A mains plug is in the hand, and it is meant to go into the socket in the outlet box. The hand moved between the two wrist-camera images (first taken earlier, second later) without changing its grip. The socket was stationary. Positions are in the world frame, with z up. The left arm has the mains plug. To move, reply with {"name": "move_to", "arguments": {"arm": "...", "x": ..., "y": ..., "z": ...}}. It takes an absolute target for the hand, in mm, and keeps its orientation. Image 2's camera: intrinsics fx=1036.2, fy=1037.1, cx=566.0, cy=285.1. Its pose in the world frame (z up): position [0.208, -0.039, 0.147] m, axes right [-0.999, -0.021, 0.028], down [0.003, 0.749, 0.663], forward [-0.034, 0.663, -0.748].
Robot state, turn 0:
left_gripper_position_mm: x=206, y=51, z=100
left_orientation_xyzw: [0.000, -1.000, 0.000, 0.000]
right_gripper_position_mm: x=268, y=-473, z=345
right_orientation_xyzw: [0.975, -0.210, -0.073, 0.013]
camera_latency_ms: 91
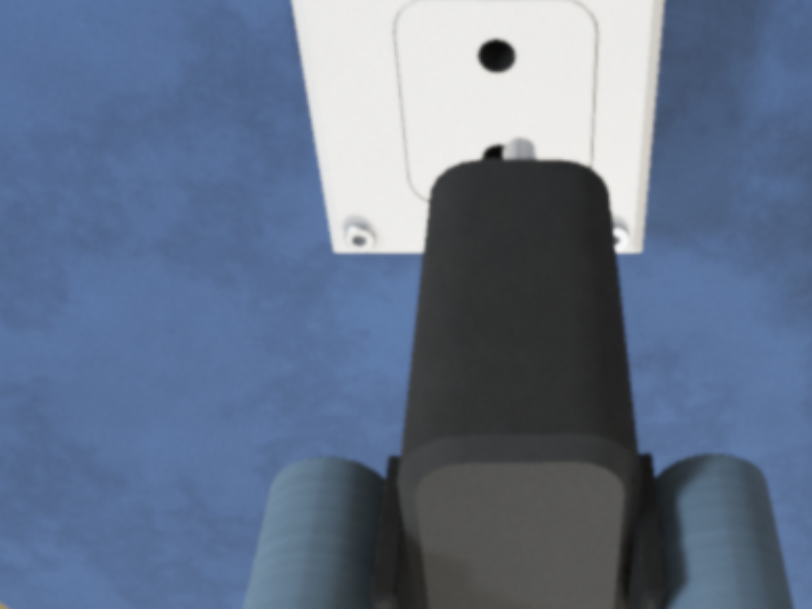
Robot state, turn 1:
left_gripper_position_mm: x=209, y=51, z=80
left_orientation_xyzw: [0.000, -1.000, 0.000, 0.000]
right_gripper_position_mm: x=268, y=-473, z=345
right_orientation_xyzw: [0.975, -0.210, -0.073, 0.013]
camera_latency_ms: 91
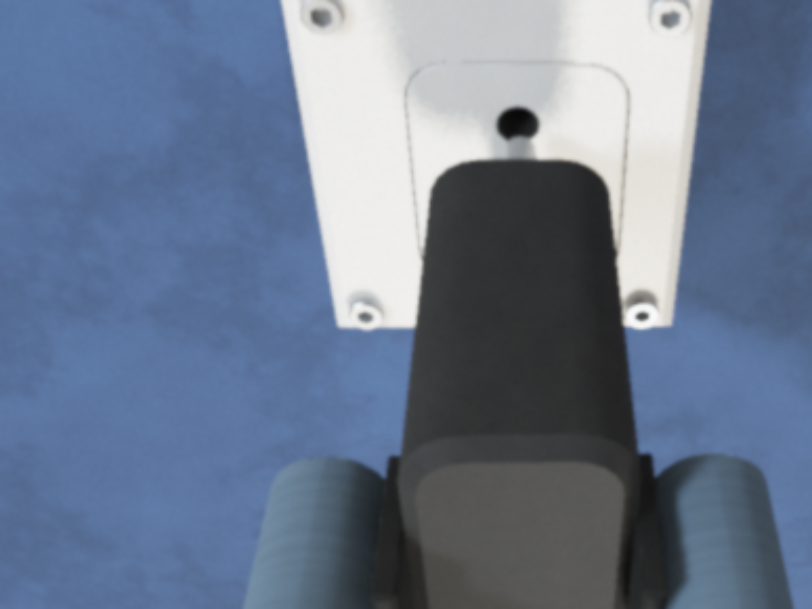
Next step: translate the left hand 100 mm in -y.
{"name": "move_to", "arguments": {"arm": "left", "x": 209, "y": -49, "z": 80}}

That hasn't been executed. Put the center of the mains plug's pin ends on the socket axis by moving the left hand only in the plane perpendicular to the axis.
{"name": "move_to", "arguments": {"arm": "left", "x": 209, "y": 51, "z": 80}}

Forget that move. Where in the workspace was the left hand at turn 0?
x=206, y=51, z=100
